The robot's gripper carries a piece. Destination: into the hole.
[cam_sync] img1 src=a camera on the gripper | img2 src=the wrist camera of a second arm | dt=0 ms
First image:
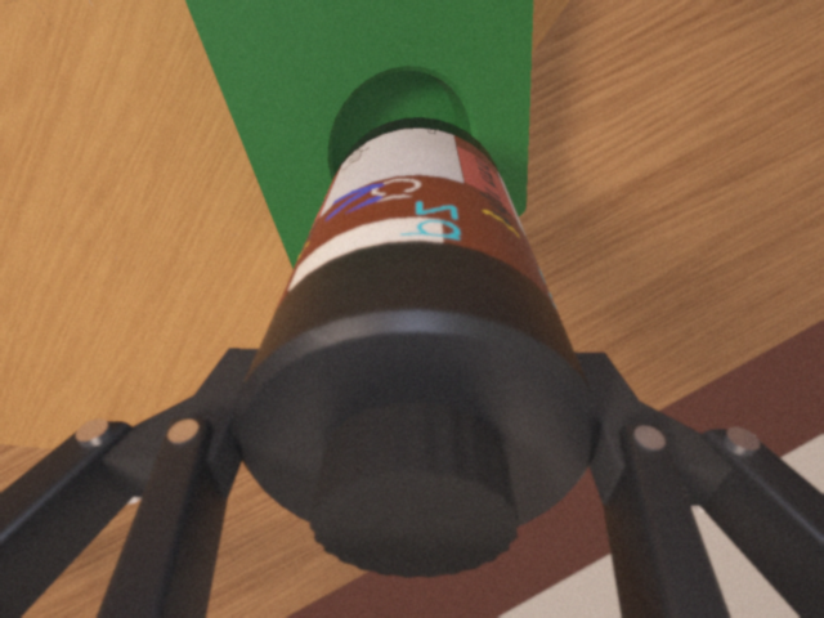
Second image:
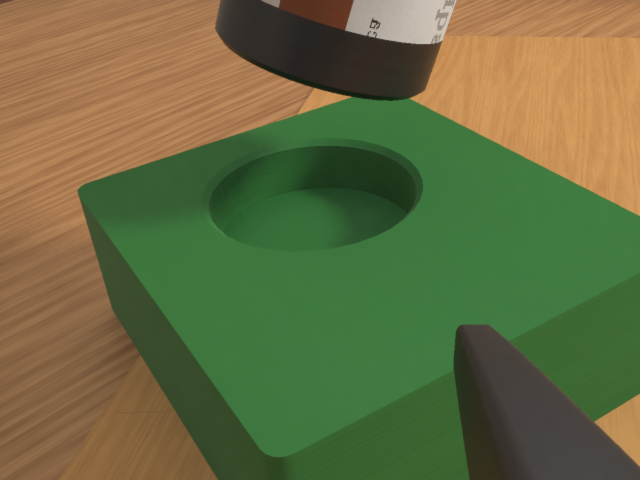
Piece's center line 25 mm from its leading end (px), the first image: (417, 235)
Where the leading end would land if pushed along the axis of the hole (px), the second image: (330, 173)
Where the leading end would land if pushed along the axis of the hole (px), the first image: (387, 169)
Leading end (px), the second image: (320, 59)
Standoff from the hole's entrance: 38.1 mm

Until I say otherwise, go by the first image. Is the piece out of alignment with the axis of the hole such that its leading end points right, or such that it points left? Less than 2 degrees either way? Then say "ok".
Right

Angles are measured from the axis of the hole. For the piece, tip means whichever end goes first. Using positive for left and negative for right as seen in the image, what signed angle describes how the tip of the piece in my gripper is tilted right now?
-21°
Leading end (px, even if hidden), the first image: (417, 205)

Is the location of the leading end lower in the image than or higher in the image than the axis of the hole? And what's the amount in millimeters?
5.7 mm lower

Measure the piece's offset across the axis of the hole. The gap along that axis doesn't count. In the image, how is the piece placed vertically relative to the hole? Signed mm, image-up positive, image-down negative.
-5.7 mm
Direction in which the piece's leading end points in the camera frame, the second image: [-0.27, 0.85, 0.45]
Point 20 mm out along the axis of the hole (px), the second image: (305, 129)
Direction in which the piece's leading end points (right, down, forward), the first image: [0.01, -0.59, 0.80]

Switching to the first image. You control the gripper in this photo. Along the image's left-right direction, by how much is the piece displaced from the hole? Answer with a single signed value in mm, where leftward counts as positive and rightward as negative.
+8.7 mm

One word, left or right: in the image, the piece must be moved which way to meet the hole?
right
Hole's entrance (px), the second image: (311, 187)
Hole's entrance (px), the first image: (405, 154)
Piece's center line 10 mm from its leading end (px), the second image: (330, 26)
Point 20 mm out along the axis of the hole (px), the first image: (422, 170)

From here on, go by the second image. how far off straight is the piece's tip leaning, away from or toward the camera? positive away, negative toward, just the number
-5°

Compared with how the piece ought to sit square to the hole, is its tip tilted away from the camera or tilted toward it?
Toward it
